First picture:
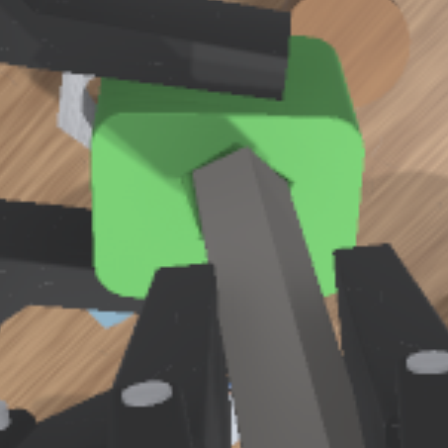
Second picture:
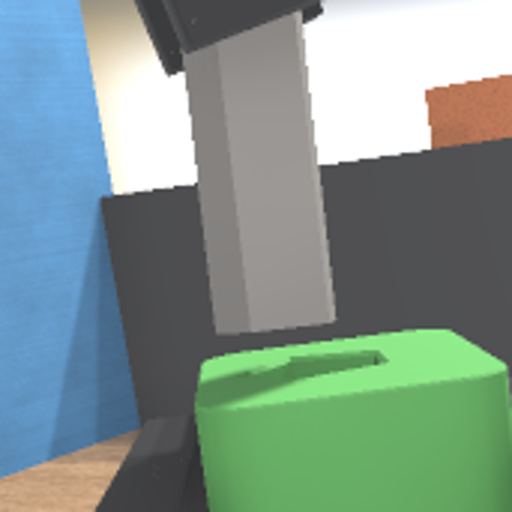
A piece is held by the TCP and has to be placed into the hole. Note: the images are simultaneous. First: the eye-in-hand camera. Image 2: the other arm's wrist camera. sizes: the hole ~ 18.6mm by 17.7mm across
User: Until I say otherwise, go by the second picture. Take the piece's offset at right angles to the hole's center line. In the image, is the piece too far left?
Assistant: Yes

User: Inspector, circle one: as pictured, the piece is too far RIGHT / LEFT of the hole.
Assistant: Left

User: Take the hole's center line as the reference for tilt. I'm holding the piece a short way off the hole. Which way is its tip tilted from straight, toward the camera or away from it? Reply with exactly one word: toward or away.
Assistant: toward
